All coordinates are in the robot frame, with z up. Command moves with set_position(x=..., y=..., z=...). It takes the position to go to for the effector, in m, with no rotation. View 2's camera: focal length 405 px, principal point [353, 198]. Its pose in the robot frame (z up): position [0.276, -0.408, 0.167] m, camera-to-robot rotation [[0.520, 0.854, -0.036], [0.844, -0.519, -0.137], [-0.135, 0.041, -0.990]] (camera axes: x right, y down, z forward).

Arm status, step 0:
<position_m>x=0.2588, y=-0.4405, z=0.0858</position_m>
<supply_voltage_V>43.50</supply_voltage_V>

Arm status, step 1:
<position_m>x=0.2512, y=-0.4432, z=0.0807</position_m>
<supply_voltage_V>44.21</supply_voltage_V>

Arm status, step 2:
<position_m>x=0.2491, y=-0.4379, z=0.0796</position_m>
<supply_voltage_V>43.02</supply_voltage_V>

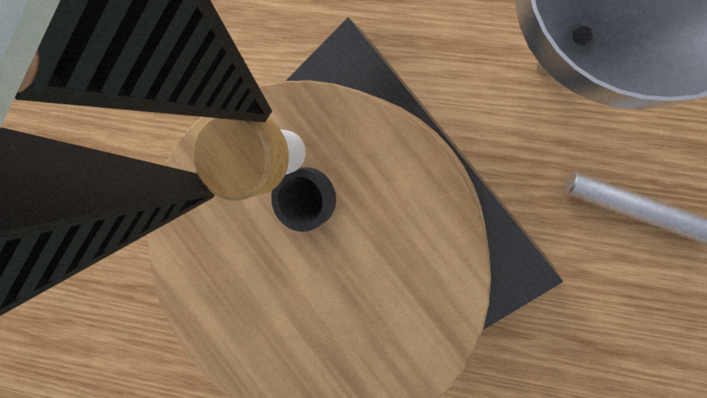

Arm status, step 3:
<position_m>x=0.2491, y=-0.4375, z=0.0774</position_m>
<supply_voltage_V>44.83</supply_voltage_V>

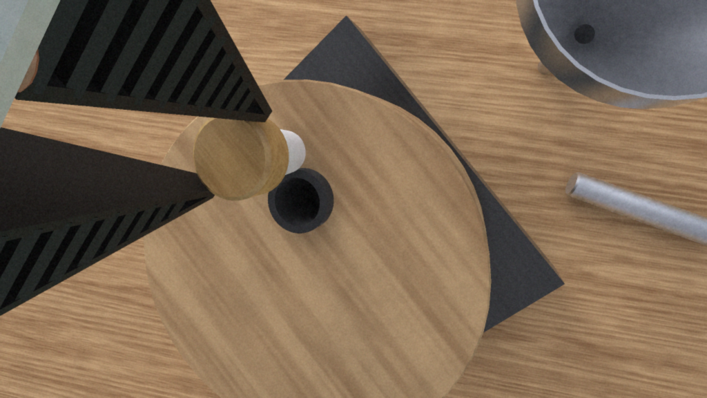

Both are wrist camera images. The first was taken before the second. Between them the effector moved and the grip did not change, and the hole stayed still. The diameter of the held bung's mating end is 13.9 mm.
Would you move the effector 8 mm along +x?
set_position(x=0.2571, y=-0.4375, z=0.0774)
